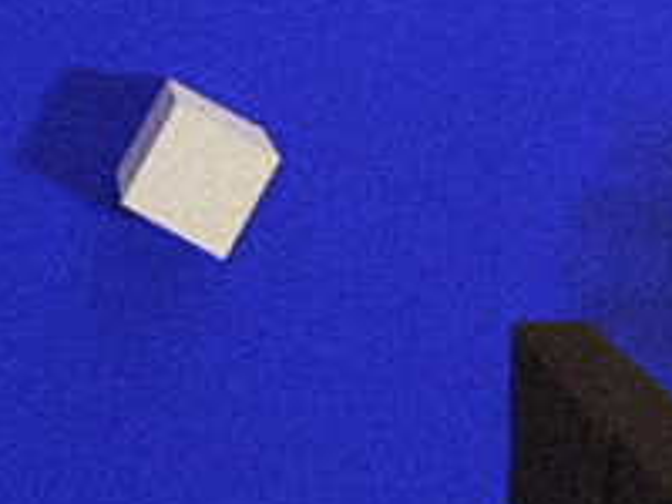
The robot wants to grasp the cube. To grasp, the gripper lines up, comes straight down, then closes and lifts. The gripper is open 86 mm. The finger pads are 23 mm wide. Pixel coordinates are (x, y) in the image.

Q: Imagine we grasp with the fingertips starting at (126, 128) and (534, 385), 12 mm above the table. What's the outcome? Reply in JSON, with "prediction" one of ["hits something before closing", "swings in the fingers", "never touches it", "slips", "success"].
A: {"prediction": "success"}
